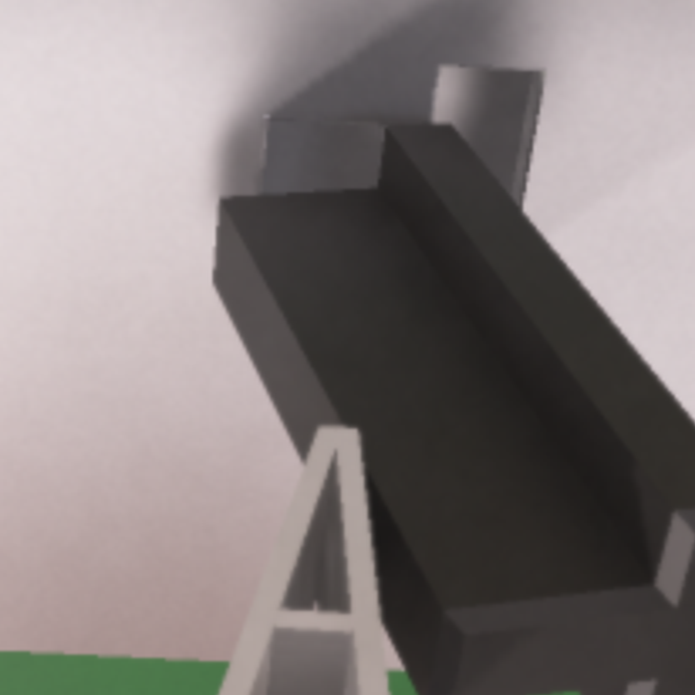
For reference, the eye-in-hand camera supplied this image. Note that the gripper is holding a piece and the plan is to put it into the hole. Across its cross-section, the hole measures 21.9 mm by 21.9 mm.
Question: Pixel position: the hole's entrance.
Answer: [392, 186]
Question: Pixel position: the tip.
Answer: [322, 226]
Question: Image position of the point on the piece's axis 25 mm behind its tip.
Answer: [425, 391]
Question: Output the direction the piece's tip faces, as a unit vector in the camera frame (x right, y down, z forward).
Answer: [-0.25, -0.55, 0.80]
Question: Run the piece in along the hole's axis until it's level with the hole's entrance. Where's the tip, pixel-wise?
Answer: [321, 213]
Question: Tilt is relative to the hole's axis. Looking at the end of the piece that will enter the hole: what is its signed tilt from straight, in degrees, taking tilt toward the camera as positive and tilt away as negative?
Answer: 5°
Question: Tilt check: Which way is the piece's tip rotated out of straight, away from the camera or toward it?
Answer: The tip is rotated 5° toward the camera.
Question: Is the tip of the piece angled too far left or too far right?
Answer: Too far left
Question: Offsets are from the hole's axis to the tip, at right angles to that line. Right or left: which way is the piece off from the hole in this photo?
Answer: It's off to the left.
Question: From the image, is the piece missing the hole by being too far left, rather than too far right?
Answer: Yes
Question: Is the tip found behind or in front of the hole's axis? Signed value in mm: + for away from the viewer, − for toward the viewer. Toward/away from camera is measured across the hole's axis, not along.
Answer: 1.4
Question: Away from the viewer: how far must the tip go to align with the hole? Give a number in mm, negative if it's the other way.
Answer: -1.4
